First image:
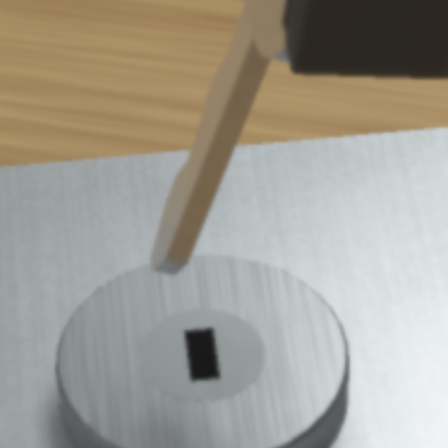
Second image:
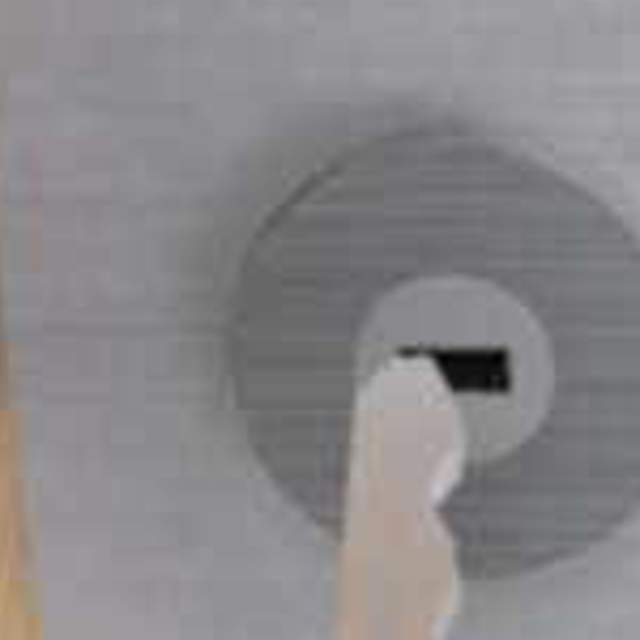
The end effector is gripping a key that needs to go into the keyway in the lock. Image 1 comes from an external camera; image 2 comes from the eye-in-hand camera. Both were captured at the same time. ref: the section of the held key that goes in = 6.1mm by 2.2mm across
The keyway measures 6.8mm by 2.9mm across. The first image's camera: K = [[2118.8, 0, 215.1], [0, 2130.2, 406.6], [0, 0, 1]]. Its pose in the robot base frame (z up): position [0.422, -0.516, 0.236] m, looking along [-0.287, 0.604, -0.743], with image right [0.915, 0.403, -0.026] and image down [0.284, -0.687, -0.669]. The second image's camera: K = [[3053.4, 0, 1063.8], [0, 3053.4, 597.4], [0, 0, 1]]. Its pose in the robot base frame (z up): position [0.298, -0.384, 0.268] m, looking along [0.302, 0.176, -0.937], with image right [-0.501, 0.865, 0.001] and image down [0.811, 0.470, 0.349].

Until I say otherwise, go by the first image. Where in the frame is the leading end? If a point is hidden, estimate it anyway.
(162, 267)
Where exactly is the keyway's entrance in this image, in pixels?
(202, 354)
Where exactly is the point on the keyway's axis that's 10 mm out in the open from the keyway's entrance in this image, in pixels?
(198, 279)
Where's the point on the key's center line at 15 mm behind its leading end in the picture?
(215, 132)
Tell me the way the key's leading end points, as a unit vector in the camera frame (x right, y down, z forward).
[-0.33, 0.74, 0.58]
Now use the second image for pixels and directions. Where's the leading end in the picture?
(415, 372)
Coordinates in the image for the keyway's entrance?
(455, 370)
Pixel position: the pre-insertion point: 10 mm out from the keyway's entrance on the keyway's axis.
(423, 418)
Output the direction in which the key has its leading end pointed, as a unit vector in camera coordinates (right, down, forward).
[-0.12, -0.67, 0.74]
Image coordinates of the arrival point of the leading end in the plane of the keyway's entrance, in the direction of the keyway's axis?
(454, 317)
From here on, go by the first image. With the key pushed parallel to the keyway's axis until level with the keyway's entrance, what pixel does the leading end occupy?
(167, 356)
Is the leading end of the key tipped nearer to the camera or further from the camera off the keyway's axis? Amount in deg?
8.9 deg nearer
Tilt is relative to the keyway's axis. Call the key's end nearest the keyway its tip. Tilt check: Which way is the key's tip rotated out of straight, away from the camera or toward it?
The tip is rotated 8.9° toward the camera.
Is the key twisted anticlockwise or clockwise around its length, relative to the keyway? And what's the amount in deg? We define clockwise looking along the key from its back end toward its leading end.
0.4 deg anticlockwise
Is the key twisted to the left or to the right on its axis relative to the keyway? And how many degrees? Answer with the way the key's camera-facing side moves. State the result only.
0.4 deg right
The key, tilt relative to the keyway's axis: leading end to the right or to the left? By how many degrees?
21.0 deg left
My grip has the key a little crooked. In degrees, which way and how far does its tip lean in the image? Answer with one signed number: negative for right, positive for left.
21.0°
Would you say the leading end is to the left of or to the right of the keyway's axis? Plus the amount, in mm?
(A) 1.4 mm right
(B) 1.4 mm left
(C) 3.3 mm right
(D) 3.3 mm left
D
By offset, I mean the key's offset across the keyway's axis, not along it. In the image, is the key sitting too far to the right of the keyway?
No
